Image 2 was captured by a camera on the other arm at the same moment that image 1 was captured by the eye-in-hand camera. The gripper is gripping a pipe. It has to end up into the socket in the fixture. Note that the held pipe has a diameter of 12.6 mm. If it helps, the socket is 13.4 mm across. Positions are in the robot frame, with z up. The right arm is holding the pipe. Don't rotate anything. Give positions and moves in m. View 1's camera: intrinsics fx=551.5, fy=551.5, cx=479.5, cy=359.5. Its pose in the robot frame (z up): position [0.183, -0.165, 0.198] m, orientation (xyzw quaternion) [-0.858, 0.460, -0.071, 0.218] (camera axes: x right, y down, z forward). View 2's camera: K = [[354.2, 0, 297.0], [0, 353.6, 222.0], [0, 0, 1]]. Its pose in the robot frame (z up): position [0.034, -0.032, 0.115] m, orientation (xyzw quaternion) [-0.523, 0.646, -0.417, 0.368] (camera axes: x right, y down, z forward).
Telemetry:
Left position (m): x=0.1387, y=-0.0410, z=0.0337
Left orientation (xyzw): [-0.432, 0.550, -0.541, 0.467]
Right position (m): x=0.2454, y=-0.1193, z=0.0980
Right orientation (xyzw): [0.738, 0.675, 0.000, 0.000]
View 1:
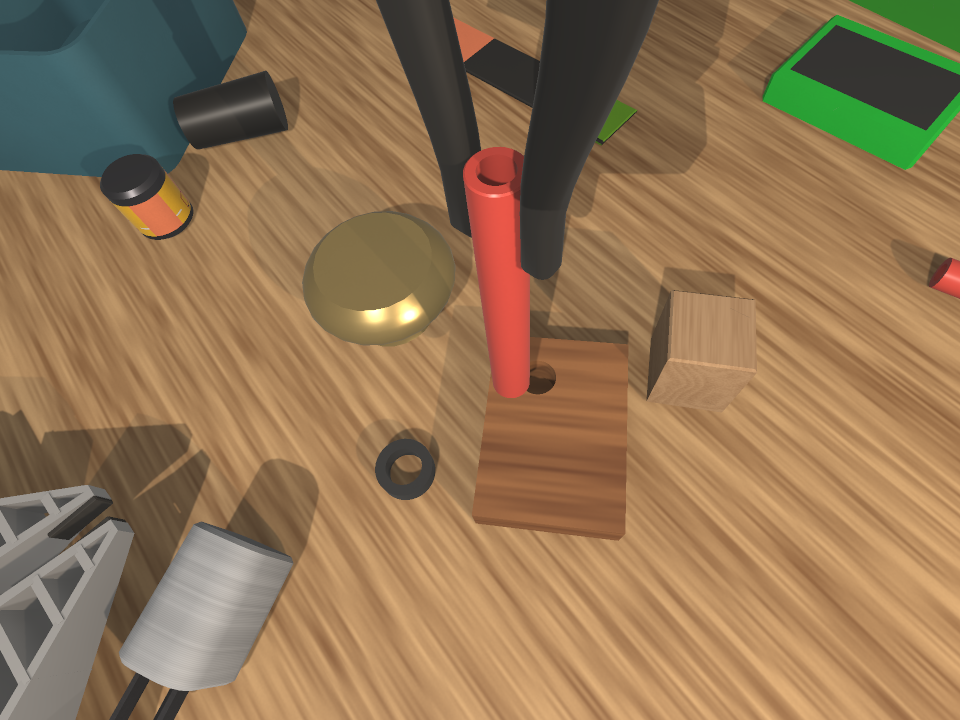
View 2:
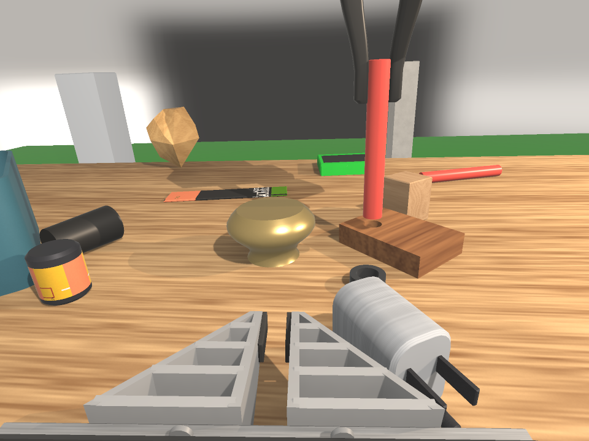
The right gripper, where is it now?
x=0.2454, y=-0.1193, z=0.0980
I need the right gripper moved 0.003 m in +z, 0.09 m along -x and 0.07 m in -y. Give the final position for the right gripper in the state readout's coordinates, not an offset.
x=0.1554, y=-0.1893, z=0.1010
